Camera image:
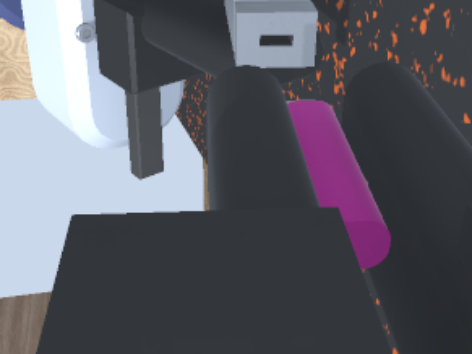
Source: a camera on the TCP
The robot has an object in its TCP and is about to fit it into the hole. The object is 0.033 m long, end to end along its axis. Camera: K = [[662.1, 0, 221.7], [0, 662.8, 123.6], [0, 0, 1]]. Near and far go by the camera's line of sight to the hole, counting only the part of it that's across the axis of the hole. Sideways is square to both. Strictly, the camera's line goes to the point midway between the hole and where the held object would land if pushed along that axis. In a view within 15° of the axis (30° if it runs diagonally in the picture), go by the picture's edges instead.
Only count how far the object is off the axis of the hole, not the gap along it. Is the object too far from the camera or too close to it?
Too far from the camera, by 3 mm.
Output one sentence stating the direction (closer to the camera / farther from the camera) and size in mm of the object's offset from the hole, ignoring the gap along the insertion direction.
The object is 3 mm farther from the camera.
